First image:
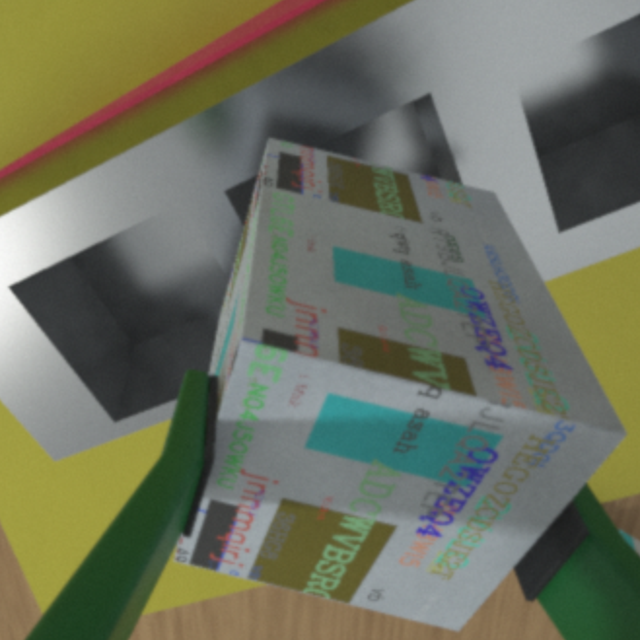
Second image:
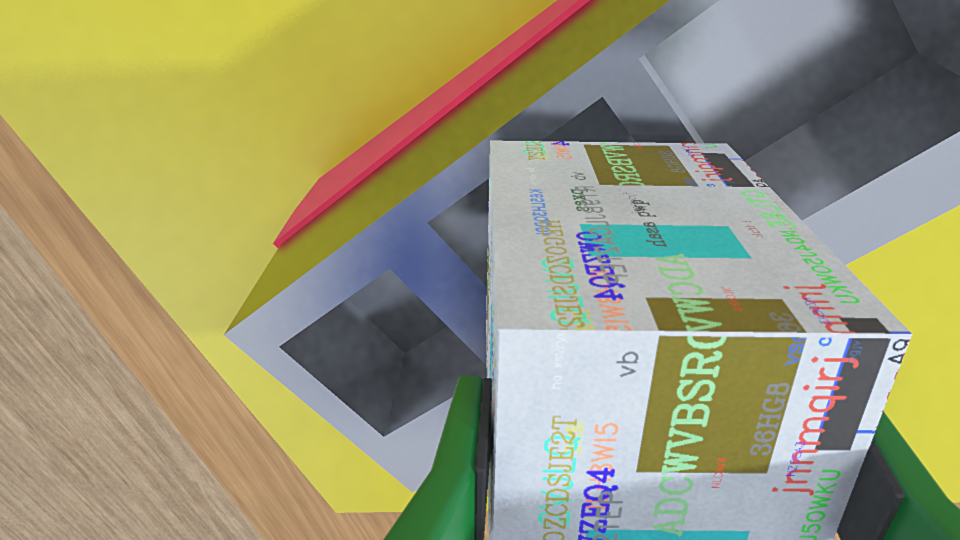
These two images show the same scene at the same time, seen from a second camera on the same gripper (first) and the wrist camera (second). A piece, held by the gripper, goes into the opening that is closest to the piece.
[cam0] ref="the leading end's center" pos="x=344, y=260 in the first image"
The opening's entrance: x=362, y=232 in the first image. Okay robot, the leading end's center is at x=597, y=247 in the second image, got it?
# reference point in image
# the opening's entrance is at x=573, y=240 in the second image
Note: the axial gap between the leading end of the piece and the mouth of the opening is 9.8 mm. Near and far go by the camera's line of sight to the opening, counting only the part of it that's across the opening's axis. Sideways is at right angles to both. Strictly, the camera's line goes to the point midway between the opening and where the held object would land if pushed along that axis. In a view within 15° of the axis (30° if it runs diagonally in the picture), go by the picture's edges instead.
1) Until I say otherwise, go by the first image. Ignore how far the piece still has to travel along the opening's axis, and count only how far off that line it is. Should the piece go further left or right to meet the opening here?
right
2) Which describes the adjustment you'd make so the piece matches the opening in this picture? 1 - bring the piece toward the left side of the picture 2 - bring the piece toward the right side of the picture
2
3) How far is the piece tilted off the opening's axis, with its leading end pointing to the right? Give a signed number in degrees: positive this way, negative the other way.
5
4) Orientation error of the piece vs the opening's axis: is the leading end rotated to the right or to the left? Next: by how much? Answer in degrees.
Right, 5°
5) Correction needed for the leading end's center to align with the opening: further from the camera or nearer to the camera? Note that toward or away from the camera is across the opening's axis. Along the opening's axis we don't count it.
Nearer
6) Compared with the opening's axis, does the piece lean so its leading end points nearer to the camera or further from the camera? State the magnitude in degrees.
Nearer, 1°
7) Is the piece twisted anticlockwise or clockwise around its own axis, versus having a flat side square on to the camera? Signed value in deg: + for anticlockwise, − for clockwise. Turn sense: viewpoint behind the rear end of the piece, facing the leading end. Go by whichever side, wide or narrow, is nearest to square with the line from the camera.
-23
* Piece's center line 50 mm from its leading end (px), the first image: x=356, y=396
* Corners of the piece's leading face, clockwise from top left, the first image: x=269, y=137, x=494, y=191, x=406, y=362, x=220, y=316
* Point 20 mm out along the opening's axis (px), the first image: x=374, y=270
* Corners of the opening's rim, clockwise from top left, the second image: x=427, y=222, x=602, y=96, x=720, y=258, x=550, y=354
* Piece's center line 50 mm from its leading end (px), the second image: x=639, y=375
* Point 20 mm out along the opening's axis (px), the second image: x=577, y=283
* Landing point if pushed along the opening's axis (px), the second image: x=594, y=227
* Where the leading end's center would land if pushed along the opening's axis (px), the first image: x=339, y=242
